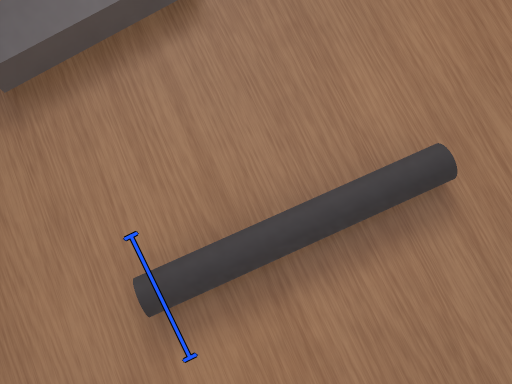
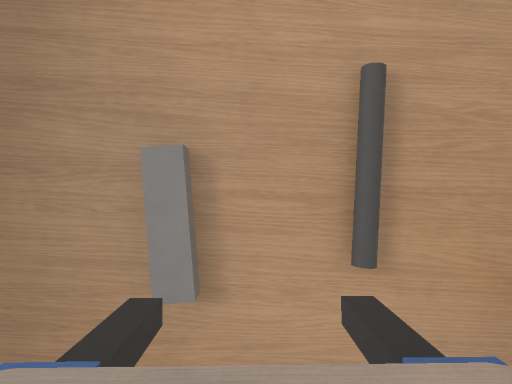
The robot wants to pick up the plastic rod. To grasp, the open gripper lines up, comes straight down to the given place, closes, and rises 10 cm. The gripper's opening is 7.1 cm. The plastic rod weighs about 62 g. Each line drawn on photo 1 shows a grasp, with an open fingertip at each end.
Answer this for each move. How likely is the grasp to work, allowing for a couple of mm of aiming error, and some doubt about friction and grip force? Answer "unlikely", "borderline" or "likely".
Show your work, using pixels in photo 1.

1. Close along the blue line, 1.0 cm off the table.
Open fingertips: [130, 236] and [189, 357]
Way in: clear.
The fingers overlap it by 1.2 cm from their tips.
Width at the pads: 2.2 cm
Once gripped, the pads press on it head-on.
Weight: about 62 g
Center of mass: [298, 227], 8.2 cm horizontally from the middle of where it's gripped
The pads can hold that.
Answer: likely
